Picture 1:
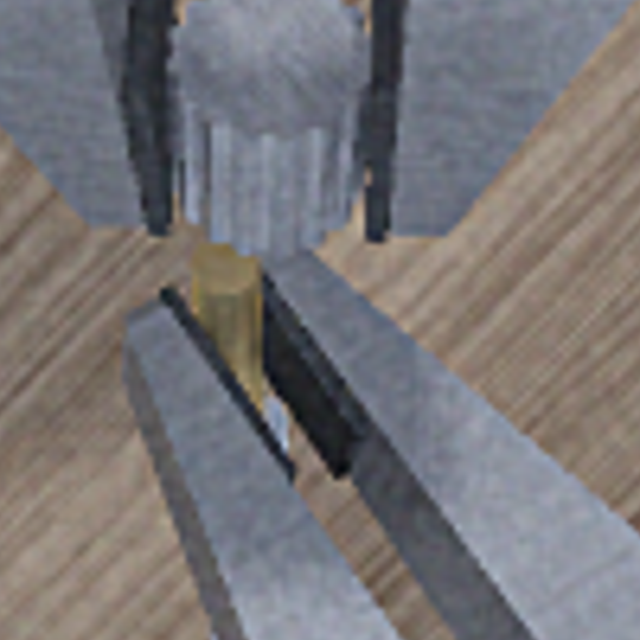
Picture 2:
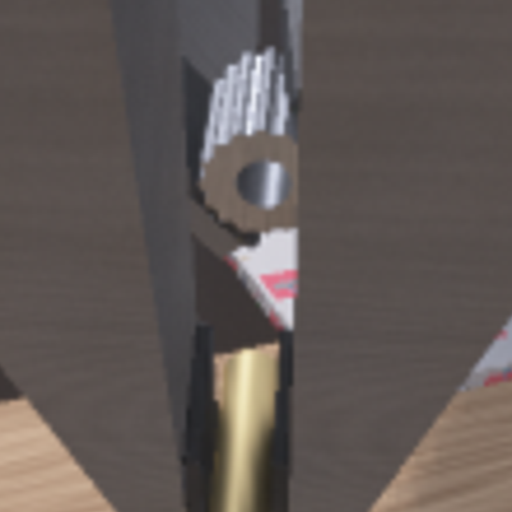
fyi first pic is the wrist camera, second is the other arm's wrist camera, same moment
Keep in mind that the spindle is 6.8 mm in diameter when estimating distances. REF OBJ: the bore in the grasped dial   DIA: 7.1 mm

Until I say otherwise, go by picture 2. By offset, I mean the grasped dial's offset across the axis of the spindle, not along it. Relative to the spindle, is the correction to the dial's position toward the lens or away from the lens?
Away from the lens
